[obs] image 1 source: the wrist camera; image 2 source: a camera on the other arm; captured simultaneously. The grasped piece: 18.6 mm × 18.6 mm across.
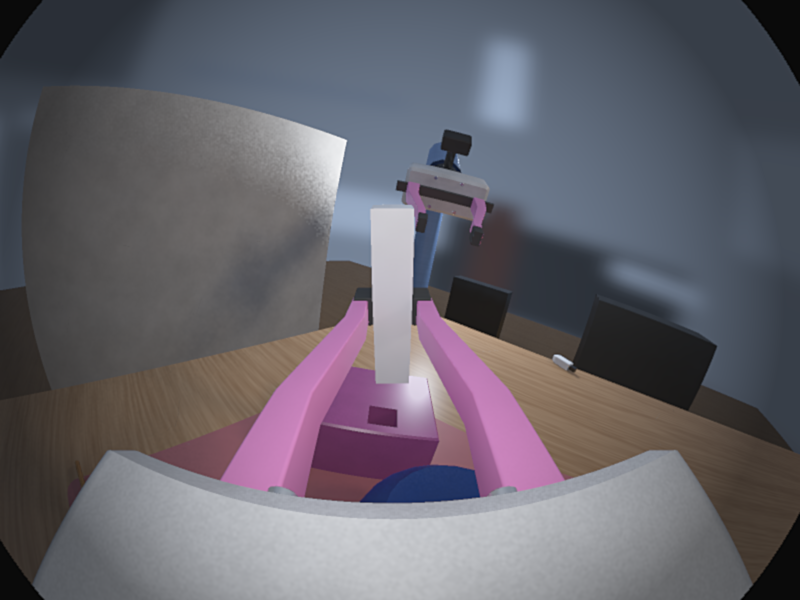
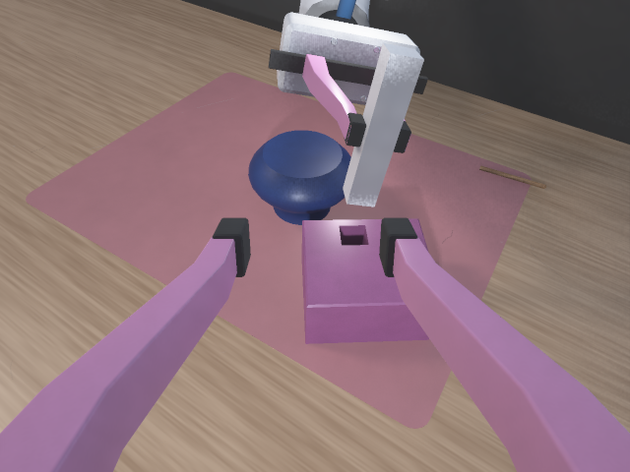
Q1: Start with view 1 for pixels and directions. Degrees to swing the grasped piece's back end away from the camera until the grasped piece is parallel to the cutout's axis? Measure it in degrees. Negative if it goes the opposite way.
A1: +9.5

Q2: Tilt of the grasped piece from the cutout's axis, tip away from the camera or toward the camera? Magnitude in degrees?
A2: 9.5° away
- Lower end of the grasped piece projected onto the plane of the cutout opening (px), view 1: (382, 417)
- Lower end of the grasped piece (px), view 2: (358, 197)
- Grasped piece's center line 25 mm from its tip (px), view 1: (392, 337)

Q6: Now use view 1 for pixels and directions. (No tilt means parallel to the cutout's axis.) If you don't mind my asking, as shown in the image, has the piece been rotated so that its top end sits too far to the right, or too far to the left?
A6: Its top end sits 9.1° too far to the left.

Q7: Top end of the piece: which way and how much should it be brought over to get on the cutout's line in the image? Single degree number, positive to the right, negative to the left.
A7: 9.1°
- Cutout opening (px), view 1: (383, 416)
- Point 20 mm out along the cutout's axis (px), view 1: (388, 391)
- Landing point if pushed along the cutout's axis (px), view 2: (353, 233)
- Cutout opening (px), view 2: (353, 235)

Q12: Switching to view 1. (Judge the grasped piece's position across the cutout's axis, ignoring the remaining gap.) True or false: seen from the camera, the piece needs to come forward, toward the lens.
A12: False
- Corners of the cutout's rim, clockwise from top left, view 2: (339, 225), (365, 225), (368, 244), (341, 245)
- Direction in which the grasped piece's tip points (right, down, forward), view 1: [0.00, 0.91, 0.41]
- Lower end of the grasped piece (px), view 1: (392, 373)
